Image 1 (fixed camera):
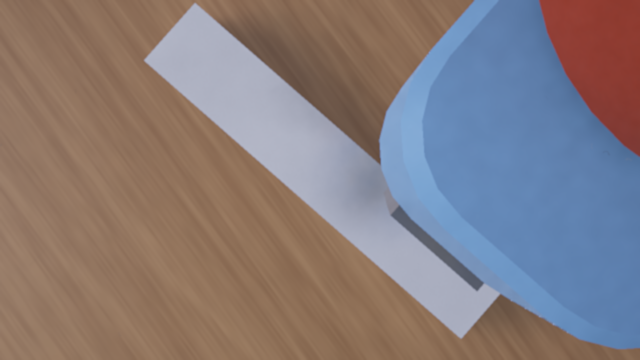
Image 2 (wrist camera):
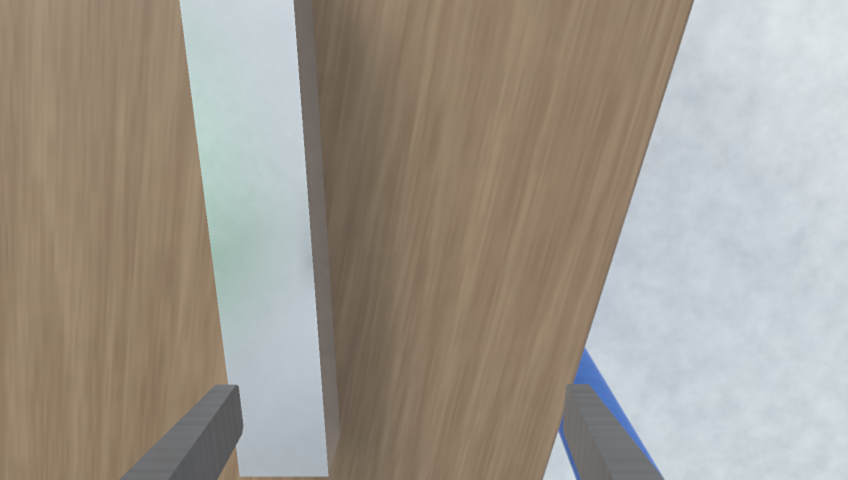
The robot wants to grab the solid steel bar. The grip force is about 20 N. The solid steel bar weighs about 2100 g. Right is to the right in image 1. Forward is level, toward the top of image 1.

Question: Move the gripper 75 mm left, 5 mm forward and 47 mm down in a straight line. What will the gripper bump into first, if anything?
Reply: Nothing
